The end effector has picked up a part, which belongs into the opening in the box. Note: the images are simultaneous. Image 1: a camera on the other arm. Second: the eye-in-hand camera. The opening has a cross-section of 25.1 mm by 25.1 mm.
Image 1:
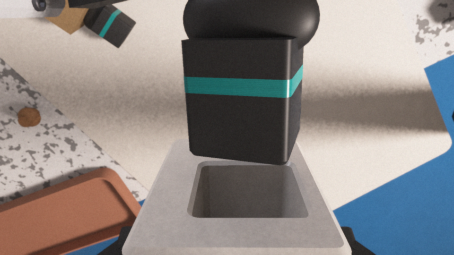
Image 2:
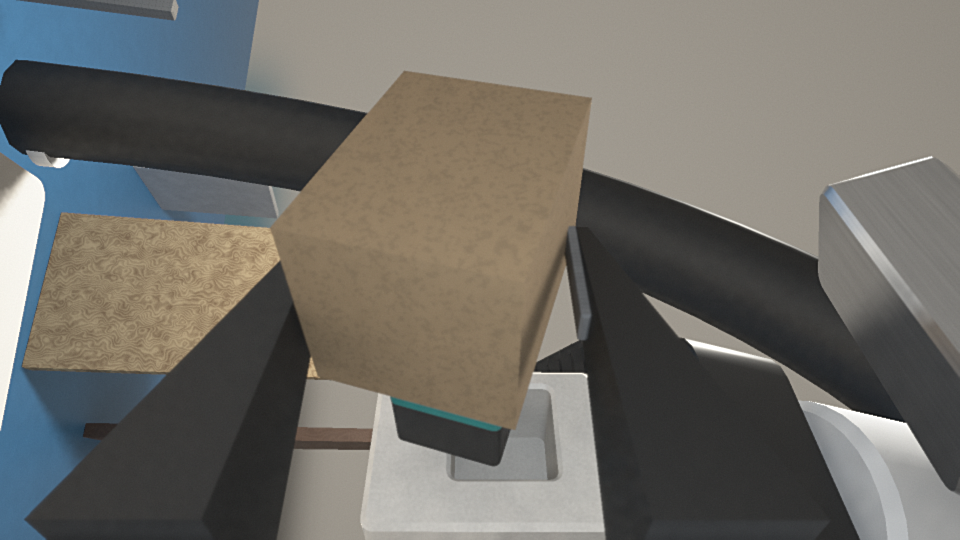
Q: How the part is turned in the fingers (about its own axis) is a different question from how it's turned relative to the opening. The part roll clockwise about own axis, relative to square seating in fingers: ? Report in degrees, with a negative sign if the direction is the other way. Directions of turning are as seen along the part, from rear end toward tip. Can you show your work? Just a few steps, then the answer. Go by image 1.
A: Across its tip, its midline runs from [208, 138] to [292, 146]
Square in the fingers, that would run from [205, 143] to [292, 141]
So it's rolled about 17° clockwise
=> 17

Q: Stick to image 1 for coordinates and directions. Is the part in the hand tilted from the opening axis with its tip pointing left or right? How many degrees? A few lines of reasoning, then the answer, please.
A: Tip at [248, 142]
30 mm back along its center line: [247, 24]
If it were straight, that would be at [249, 24]
The difference has a component of 2.2 px left
At about 4.26 px/mm, that's 2.2 / 4.26 = 0.5 mm
Its rear end leans asin(0.5 / 30) = 1° that way, so its tip points right
=> Right, 1°

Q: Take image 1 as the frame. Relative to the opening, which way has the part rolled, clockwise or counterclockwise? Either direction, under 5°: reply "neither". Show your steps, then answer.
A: Across its tip, its midline runs from [208, 138] to [292, 146]
Matched to the opening, that would run from [205, 143] to [292, 141]
So it's rolled about 17° clockwise
=> Clockwise

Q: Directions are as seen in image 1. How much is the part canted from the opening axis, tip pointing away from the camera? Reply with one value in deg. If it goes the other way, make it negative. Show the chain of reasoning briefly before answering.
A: If it were straight, the part would be seen about 68° from end-on
It's seen about 68° from end-on
Its rear end leans 68 - 68 = 0°
=> 0

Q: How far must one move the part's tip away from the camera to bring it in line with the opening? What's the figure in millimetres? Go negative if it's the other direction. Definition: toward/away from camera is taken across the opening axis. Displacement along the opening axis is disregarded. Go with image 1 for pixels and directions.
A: -9.6

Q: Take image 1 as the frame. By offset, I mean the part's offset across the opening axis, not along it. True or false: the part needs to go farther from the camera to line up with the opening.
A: False

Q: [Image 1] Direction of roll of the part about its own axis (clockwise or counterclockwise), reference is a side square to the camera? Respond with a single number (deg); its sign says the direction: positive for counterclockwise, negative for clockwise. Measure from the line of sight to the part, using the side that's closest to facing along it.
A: -15
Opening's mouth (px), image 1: [248, 184]
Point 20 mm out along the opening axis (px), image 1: [248, 106]
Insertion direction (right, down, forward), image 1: [0.01, 0.94, 0.34]
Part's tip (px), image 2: [463, 410]
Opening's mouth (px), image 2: [503, 429]
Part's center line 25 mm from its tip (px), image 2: [460, 344]
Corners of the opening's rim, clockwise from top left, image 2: [453, 386], [550, 386], [559, 477], [450, 477]
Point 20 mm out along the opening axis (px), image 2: [505, 380]
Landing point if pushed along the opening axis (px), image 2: [464, 427]
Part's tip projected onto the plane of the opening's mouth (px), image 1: [248, 166]

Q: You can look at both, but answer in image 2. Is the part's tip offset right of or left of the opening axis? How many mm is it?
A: Left, 9.6 mm
